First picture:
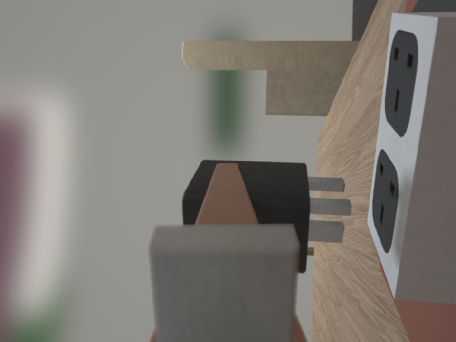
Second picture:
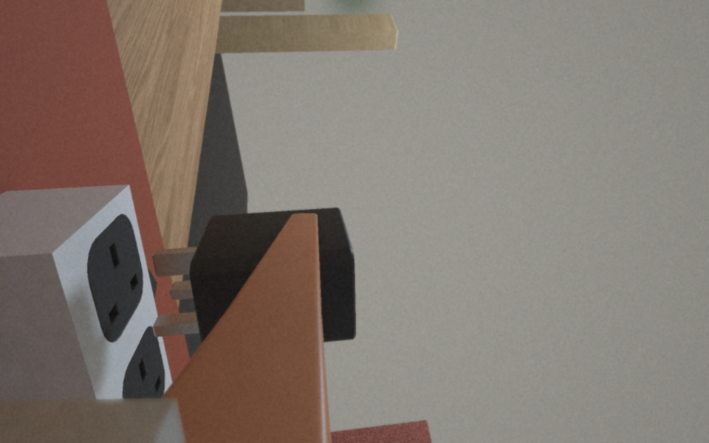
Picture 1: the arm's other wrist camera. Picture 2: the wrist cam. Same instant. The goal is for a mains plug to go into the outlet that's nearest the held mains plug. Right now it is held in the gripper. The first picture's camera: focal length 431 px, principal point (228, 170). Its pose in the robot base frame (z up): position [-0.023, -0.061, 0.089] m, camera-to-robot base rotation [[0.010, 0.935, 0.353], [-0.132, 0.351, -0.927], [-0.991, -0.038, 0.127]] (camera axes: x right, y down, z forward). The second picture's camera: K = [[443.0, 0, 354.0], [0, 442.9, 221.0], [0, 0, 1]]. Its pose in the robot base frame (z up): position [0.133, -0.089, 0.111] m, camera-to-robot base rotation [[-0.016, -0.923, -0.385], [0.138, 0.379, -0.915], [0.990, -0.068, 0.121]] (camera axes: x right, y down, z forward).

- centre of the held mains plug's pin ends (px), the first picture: (345, 216)
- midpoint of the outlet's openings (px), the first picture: (383, 199)
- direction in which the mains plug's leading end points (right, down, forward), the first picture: [0.99, 0.04, -0.13]
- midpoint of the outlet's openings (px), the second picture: (119, 275)
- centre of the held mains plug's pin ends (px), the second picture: (159, 283)
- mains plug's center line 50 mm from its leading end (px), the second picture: (308, 271)
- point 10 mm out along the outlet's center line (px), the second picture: (148, 272)
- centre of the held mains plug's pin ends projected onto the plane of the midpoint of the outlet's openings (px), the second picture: (103, 287)
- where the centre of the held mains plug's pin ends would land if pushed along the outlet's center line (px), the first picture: (389, 218)
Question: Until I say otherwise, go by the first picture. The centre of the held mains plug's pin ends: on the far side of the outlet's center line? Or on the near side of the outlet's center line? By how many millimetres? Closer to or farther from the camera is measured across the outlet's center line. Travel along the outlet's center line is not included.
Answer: near side, 11.1 mm
